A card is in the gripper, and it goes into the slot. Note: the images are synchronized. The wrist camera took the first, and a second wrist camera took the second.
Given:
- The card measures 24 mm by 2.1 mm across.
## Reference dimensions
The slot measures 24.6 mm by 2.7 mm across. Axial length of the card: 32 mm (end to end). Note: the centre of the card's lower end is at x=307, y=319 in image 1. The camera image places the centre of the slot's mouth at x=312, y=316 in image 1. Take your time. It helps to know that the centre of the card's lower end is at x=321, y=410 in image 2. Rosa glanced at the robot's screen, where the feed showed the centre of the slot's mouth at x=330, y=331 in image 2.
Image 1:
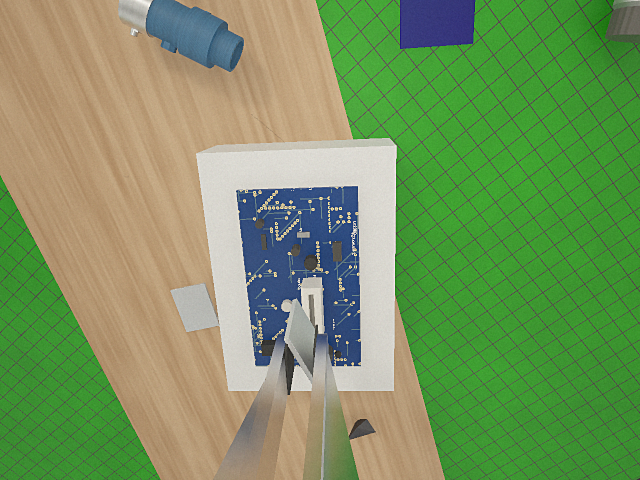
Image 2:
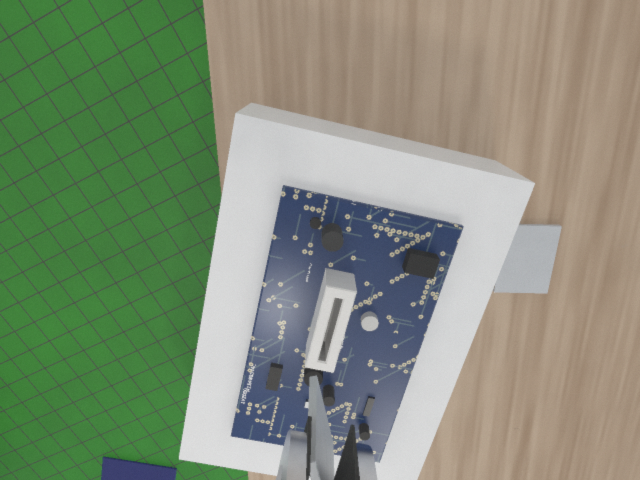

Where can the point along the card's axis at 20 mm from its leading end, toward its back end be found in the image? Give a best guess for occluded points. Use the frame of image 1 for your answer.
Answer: x=303, y=345

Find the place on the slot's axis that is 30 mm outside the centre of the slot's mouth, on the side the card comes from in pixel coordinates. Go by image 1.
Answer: x=306, y=348

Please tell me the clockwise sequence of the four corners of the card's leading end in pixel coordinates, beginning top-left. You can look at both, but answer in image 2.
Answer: x=309, y=376, x=316, y=375, x=333, y=442, x=326, y=443

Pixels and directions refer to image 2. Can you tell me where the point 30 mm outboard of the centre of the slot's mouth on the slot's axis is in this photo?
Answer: x=332, y=390

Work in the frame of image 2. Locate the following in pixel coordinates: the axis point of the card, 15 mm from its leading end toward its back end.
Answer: x=321, y=448

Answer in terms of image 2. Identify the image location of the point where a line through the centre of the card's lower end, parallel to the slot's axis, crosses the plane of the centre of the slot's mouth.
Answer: x=321, y=360

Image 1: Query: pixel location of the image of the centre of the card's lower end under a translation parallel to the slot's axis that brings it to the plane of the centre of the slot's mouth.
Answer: x=311, y=296

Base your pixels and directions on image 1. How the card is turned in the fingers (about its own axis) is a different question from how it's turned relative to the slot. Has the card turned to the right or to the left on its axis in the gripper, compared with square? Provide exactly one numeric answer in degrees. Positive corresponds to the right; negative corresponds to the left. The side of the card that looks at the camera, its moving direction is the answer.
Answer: -25

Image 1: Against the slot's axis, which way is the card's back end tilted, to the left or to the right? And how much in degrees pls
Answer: 1 degree right

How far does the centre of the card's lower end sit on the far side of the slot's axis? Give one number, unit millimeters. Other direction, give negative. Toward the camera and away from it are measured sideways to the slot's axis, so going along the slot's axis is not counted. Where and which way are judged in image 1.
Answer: -12

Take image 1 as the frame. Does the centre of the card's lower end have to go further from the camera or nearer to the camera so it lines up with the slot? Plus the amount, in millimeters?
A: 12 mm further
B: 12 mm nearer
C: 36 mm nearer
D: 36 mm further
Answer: A

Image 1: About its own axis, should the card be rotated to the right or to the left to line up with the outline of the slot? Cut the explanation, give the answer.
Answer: Right

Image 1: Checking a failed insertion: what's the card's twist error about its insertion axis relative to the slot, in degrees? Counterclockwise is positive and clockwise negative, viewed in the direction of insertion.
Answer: 25°

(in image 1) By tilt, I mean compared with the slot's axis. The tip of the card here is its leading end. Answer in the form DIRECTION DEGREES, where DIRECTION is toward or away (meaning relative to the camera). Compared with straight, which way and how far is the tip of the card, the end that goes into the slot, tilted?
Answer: toward 2

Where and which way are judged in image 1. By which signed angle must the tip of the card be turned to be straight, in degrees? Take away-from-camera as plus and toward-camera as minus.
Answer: +2°
